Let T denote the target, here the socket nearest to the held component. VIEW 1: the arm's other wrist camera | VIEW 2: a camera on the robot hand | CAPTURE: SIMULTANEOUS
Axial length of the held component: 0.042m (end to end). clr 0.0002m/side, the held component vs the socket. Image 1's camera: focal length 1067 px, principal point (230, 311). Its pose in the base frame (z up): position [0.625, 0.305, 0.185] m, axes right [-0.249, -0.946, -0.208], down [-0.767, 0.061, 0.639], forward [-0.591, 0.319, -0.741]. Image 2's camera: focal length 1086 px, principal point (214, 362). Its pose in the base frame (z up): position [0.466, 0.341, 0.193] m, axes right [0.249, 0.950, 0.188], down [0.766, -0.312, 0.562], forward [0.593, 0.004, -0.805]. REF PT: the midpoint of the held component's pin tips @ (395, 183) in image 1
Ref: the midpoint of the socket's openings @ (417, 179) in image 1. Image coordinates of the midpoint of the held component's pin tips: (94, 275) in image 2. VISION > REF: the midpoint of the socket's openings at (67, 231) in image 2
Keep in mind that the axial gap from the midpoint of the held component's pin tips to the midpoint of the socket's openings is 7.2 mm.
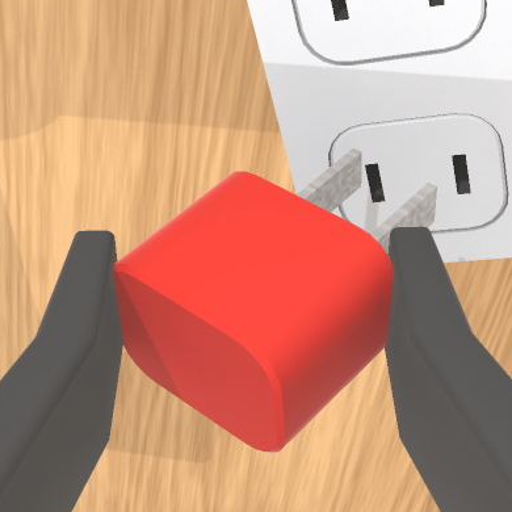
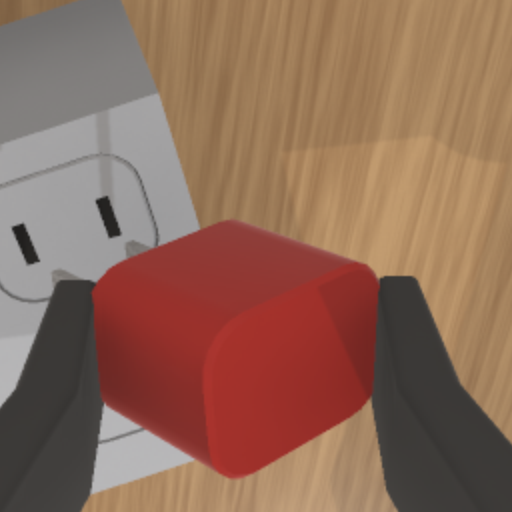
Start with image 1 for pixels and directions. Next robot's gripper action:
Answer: Tilt the held component's back end 30° right and 9° toward the camera, pivoting on its tip. Roll it 13° counterclockwise, as seen from its back end. Shift the held component 3 mm right and 4 mm away from the camera. Then push it straight in.
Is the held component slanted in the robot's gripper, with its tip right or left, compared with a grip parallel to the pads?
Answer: right
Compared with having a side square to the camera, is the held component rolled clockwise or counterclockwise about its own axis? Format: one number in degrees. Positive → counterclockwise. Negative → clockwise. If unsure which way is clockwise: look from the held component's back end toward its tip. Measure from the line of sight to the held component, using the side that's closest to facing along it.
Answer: +34
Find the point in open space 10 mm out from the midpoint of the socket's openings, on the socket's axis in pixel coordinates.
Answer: (412, 217)
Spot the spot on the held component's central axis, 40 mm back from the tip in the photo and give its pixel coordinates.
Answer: (201, 352)
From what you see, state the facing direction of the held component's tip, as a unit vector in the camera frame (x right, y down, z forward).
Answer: [0.67, -0.58, 0.47]
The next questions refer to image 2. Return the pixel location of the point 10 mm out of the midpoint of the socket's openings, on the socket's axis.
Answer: (72, 264)
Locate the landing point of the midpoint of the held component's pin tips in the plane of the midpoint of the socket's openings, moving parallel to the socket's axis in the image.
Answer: (89, 250)
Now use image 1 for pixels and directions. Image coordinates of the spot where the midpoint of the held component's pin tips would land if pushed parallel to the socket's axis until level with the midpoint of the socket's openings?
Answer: (399, 155)
